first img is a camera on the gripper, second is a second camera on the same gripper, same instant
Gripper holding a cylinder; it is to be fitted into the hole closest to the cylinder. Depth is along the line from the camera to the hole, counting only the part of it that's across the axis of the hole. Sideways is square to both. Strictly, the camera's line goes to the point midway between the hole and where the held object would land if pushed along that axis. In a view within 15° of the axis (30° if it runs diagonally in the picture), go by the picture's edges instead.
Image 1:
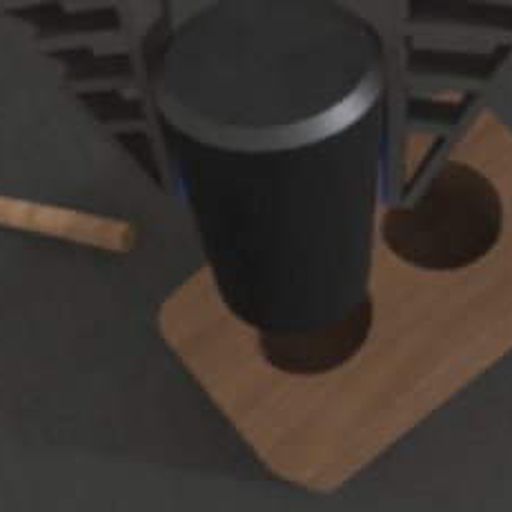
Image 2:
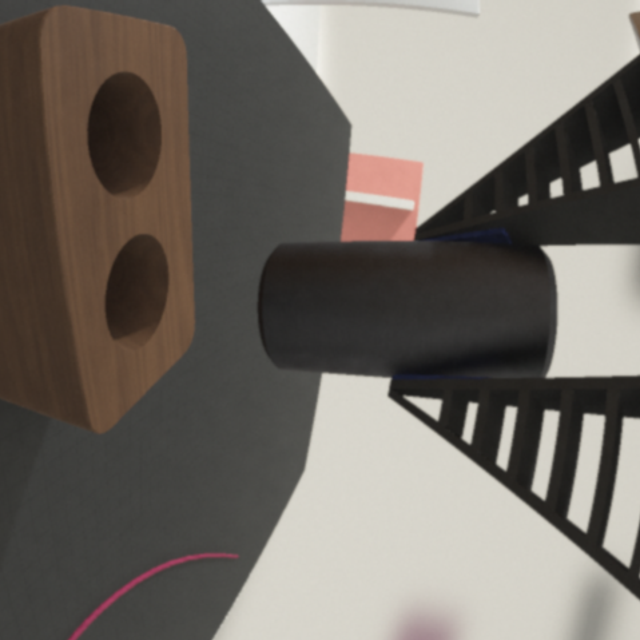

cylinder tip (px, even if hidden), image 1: [293, 269]
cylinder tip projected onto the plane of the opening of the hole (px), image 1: [320, 321]
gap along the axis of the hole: 32 mm
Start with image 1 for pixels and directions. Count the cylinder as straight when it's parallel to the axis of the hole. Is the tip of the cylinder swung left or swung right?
It's swung left.
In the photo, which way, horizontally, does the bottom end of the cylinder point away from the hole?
Left
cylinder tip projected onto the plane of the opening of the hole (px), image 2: [146, 285]
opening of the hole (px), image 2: [140, 292]
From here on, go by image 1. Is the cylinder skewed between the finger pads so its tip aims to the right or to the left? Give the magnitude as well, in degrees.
6° left
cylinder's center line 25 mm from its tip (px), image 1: [283, 189]
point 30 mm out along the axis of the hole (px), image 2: [264, 313]
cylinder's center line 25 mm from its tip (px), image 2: [398, 309]
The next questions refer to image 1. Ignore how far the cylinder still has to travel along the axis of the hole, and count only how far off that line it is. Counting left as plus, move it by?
1 mm
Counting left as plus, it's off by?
-1 mm
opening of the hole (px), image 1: [308, 313]
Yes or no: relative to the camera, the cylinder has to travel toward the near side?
No
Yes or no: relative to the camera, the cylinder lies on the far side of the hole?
No
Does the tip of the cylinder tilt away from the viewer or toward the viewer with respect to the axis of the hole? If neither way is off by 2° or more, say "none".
toward
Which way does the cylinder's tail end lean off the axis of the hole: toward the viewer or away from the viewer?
away
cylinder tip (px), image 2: [278, 306]
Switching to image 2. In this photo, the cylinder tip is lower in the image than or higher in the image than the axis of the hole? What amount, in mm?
2 mm higher
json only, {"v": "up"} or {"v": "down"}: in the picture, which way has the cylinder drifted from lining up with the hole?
{"v": "up"}
